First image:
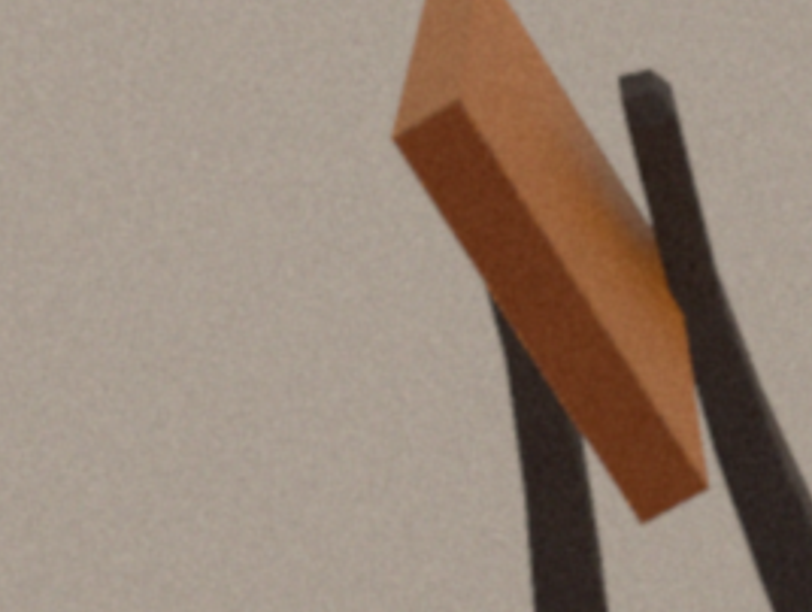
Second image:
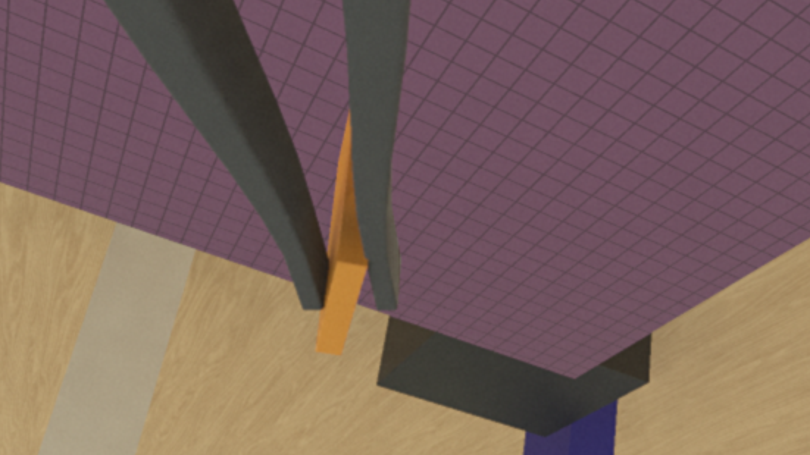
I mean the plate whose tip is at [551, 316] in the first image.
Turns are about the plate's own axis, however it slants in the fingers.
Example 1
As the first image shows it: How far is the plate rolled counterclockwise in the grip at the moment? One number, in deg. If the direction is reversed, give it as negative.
17
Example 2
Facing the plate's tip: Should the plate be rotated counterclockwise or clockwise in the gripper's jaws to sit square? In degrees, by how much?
Clockwise, 17°
